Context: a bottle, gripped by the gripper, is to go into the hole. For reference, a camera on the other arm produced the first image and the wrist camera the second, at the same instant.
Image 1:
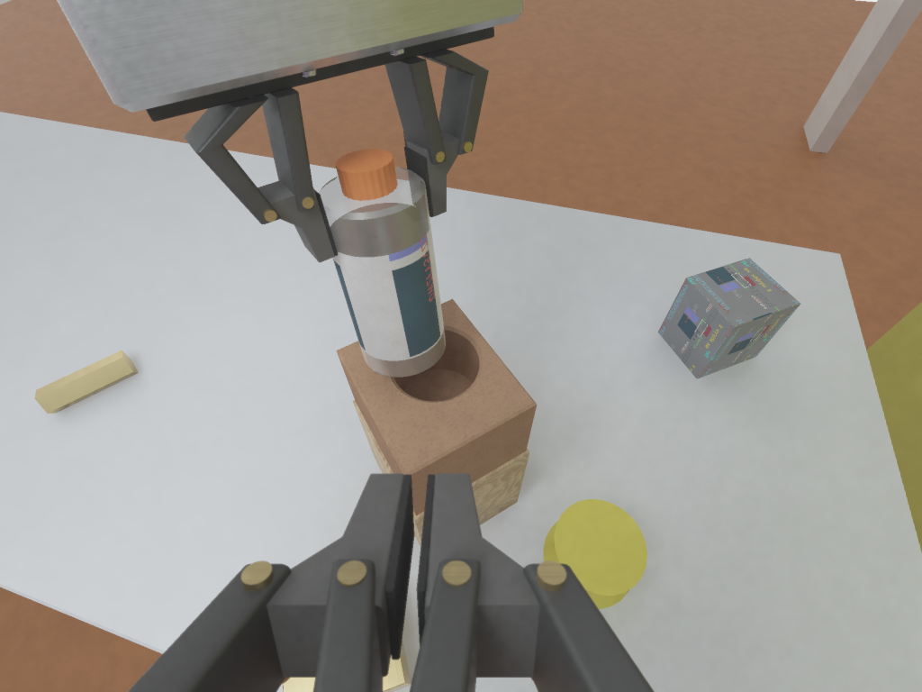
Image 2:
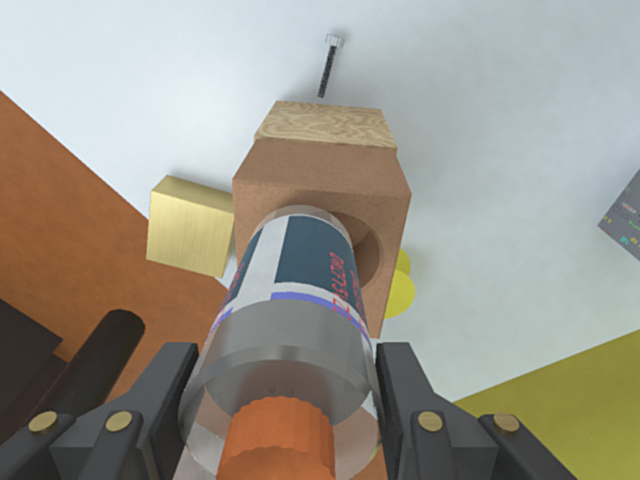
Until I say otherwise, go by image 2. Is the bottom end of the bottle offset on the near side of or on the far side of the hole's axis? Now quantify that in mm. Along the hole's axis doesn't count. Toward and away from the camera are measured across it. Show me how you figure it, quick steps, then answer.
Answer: Image 2: leading end at [301, 252], hole at [328, 260]
Image 1: leading end at [405, 348], hole at [435, 361]
Let g be the gap along the axis, d the offset away from image 2's camera, and s the offset to the right in image 2
s ≈ -13.9 mm
In image 2 it looks -3.5 mm out along the axis: 0.58 g + 0.82 d + 0.05 s = -3.5
In image 1 it looks 9.3 mm out along the axis: 0.58 g - 0.74 d + 0.33 s = 9.3
Solving: g = 10.3 mm, d = -10.7 mm
Answer: 10.7 mm to the near side

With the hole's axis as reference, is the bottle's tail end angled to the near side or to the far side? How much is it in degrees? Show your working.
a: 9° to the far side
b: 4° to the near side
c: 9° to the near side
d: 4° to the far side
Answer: Leading end at [301, 252]
50 mm back along its center line: [294, 312]
If it were straight, that would be at [290, 329]
The difference has a component of 15.8 px to the near side
At about 2.04 px/mm, that's 15.8 / 2.04 = 7.7 mm
Its tail end leans asin(7.7 / 50) = 9° that way, so its leading end points to the far side
Answer: c
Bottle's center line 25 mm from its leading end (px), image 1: [398, 316]
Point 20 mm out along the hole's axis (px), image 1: [433, 341]
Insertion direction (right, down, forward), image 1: [0.01, 0.60, 0.80]
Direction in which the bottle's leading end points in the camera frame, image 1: [0.07, 0.71, 0.70]
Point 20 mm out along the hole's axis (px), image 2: [327, 285]
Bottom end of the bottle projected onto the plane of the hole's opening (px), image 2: [302, 240]
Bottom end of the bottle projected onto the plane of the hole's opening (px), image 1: [406, 358]

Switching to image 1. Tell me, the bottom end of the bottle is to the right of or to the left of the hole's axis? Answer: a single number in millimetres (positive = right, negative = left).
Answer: -16.8

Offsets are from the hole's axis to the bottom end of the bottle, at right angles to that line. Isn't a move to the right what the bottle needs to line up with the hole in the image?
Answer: Yes
